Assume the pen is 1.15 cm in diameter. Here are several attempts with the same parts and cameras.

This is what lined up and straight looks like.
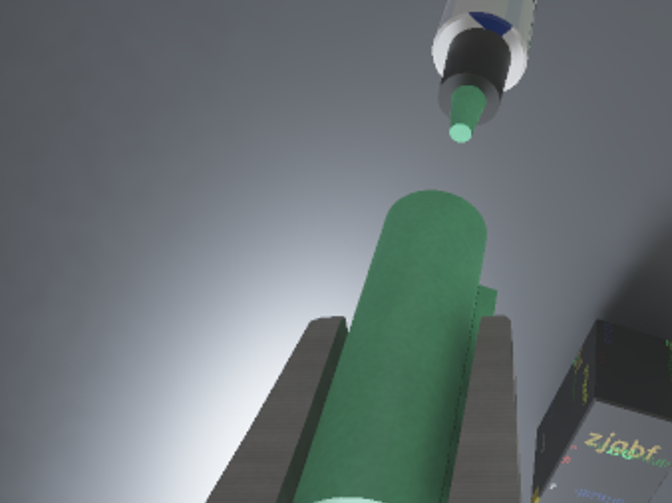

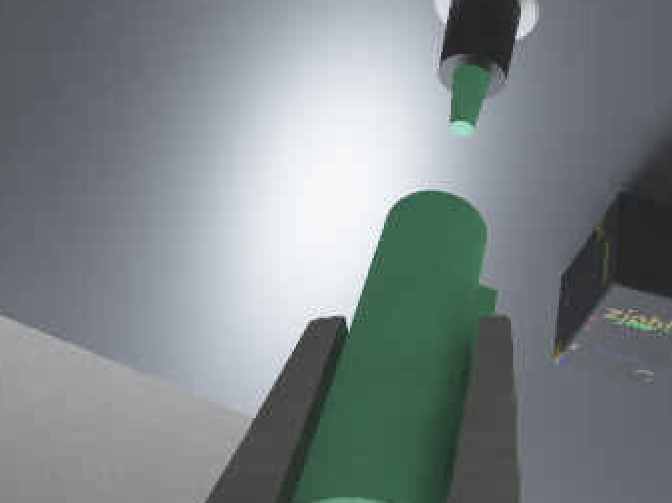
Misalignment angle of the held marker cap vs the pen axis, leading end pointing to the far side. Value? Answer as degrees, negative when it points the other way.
17
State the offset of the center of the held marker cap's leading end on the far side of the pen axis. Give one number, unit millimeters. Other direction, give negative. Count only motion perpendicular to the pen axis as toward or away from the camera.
2.4
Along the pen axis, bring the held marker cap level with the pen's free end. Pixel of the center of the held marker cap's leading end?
(455, 138)
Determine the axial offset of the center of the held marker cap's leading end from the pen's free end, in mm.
16.6 mm

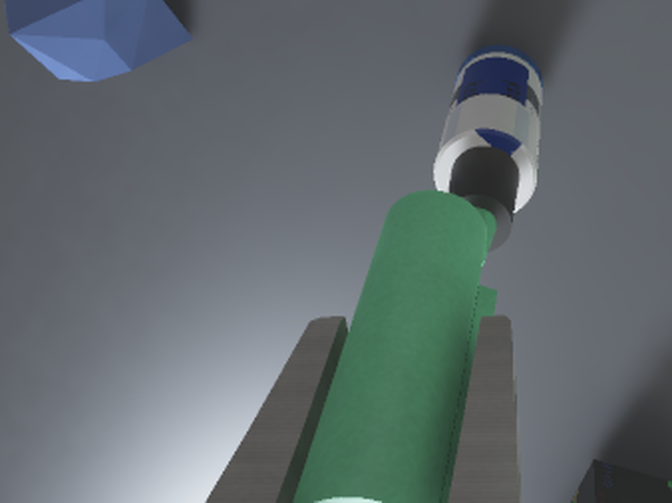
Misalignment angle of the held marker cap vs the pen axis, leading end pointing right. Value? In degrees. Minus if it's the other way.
1
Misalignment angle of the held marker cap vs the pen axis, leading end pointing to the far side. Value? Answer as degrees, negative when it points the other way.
-7
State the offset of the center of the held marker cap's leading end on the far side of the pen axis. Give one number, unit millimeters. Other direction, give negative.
-5.8
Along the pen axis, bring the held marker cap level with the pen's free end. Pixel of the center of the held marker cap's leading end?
(438, 219)
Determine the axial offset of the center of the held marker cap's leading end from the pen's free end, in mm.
2.9 mm

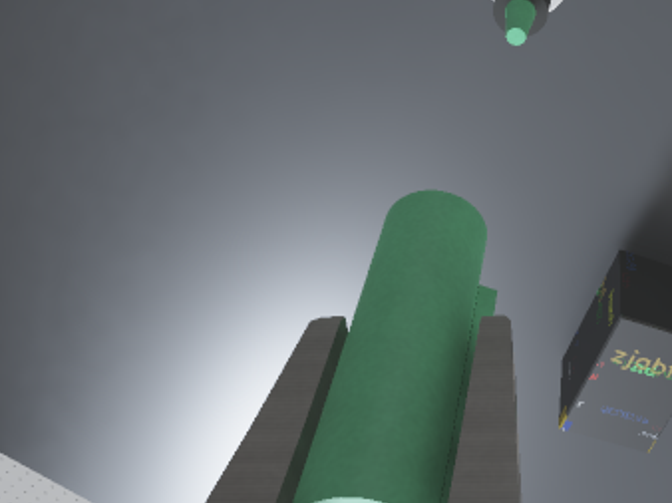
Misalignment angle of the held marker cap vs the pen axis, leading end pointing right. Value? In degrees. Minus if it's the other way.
0
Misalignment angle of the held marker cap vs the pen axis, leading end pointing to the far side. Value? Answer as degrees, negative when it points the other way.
-1
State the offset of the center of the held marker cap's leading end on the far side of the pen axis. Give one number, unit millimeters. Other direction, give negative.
5.9
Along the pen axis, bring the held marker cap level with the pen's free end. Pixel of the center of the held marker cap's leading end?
(478, 58)
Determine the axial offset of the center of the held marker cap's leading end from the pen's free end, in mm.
51.6 mm

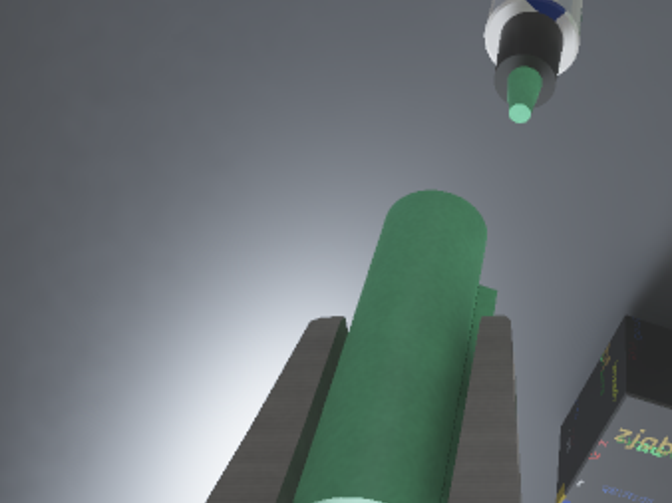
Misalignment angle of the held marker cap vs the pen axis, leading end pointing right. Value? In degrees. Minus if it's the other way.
0
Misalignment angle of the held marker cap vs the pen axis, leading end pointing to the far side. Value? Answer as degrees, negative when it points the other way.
-1
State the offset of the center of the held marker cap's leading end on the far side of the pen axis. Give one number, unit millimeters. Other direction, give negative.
5.7
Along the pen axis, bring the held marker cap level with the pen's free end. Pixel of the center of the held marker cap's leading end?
(461, 132)
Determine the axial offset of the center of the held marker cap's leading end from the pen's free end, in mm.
26.0 mm
